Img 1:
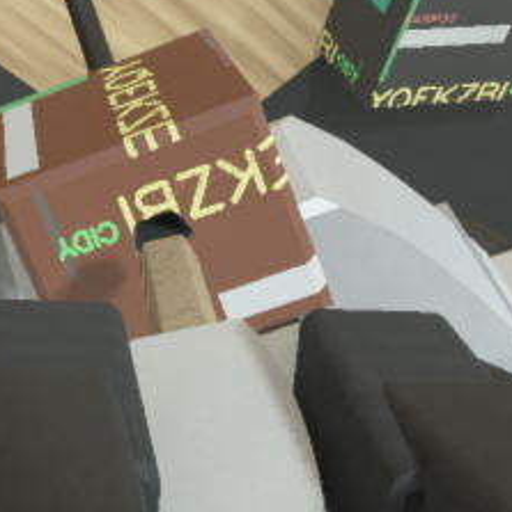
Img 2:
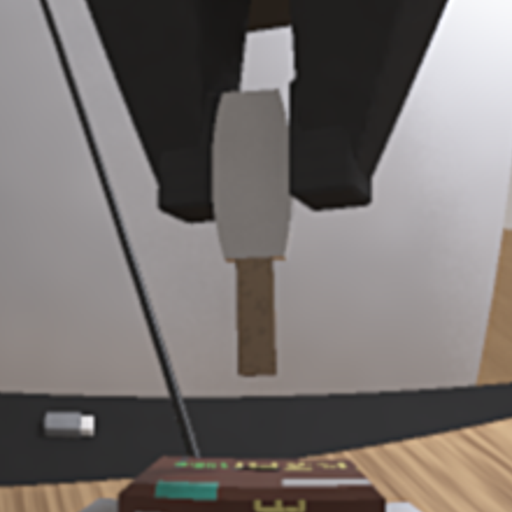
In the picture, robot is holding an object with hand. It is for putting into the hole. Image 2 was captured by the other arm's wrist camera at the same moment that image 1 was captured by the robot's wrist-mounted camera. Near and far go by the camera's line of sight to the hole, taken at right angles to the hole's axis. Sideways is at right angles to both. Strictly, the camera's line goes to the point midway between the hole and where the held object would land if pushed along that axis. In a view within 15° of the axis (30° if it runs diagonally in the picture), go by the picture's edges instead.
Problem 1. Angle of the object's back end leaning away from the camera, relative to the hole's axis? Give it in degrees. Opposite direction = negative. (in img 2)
3
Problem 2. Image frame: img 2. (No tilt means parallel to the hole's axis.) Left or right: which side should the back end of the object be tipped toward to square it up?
Right
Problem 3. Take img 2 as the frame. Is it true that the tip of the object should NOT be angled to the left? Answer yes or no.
no
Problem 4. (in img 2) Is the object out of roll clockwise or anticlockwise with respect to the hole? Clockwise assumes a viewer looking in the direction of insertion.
clockwise
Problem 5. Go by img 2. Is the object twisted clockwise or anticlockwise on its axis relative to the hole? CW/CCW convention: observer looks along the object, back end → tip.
clockwise
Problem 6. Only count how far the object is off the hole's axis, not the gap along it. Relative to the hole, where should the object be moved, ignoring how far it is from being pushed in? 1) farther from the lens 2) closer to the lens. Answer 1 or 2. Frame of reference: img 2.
2
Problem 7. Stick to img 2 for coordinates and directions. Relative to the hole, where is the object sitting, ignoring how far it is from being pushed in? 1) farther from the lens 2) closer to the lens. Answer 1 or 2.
1
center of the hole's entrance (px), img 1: (160, 231)
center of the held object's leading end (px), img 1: (165, 252)
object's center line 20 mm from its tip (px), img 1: (202, 395)
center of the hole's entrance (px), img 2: (257, 468)
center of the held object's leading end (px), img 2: (258, 375)
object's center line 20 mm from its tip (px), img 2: (254, 214)
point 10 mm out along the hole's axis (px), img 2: (257, 382)
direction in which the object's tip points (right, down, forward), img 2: [0.03, 0.95, -0.30]
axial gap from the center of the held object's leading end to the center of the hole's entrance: 11 mm
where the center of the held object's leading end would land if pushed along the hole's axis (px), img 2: (257, 463)
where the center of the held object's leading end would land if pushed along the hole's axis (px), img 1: (145, 196)
